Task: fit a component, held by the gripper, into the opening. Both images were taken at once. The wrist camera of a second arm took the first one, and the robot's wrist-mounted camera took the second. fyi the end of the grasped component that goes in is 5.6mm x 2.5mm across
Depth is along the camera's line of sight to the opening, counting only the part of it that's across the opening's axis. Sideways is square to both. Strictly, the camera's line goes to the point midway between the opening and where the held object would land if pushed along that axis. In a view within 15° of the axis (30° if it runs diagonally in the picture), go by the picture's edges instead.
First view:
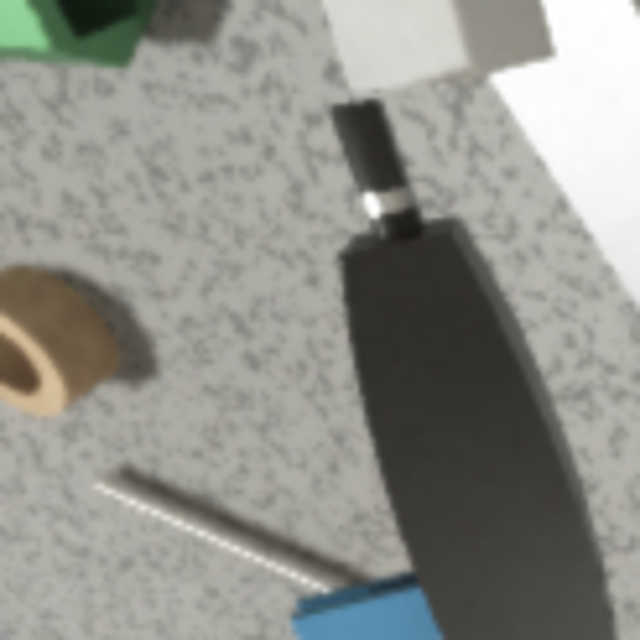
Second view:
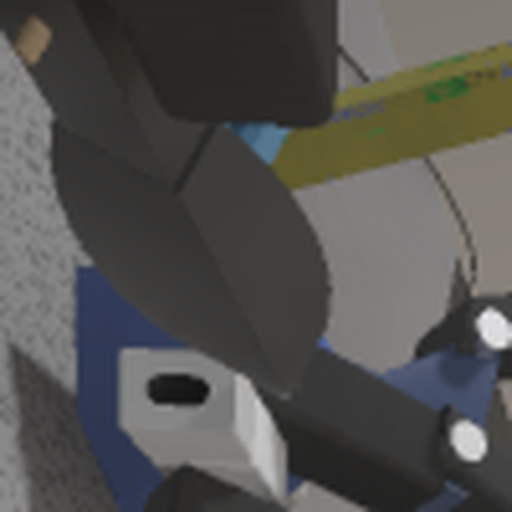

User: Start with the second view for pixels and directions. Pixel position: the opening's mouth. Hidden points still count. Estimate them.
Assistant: (177, 390)

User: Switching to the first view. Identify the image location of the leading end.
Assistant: (354, 101)

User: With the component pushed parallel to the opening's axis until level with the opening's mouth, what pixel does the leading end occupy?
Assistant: (352, 96)

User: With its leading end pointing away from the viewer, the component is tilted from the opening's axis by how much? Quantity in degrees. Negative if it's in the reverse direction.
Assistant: 3

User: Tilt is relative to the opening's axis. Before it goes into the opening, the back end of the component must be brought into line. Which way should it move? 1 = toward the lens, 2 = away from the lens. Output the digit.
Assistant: 2

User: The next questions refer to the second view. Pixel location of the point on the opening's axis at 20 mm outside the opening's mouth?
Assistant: (101, 281)

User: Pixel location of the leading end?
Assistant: (272, 378)

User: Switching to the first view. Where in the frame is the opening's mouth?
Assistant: (460, 73)

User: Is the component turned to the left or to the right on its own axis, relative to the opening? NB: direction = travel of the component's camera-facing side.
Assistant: right

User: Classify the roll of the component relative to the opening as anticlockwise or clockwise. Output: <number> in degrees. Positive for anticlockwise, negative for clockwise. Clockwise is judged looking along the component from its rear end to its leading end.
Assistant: -27

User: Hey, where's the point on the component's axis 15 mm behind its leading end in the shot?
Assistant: (453, 376)

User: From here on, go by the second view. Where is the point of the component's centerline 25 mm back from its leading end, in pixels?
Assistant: (204, 250)

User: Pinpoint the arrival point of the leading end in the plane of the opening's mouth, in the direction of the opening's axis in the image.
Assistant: (273, 380)

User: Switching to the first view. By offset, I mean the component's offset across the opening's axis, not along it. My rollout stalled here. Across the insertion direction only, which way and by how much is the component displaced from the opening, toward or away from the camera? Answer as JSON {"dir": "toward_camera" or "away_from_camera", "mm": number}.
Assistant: {"dir": "toward_camera", "mm": 7.3}

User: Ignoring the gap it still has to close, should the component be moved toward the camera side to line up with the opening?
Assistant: No

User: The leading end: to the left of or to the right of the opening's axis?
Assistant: left

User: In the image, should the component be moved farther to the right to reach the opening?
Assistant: Yes

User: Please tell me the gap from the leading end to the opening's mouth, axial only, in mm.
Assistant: 0.3

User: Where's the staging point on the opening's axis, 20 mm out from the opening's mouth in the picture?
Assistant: (554, 400)

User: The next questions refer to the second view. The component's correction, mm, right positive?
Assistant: -8.6 mm

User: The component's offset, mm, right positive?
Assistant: 8.6 mm
